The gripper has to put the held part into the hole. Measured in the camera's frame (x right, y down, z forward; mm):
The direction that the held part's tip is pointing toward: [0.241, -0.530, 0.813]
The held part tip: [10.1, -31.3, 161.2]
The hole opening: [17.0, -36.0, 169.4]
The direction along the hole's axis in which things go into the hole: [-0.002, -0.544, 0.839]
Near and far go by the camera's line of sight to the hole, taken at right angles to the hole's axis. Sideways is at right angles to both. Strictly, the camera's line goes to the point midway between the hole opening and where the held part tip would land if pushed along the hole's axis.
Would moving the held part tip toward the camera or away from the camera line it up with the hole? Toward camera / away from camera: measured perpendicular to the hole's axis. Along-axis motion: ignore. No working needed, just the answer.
Away

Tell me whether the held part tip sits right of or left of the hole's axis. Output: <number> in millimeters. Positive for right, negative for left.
-6.7

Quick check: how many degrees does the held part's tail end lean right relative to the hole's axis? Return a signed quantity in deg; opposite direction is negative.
-14
